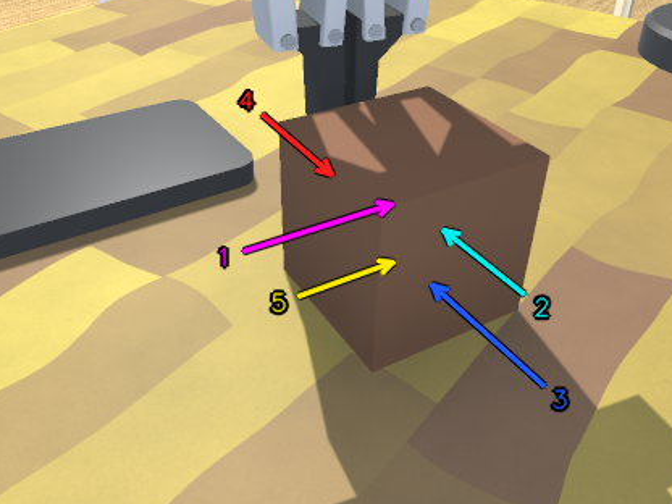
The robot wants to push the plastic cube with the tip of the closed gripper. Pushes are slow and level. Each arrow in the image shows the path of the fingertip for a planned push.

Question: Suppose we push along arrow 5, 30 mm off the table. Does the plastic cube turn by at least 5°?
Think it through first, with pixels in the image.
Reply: The push goes from (299, 295) to (392, 262).
In the image, it goes mostly right.
The center of mass is at (402, 218). Projected to the push's height, it's at (403, 209).
The push's line passes below the center of mass.
Pushing right, below the center of mass, turns it counterclockwise.
Answer: Yes.
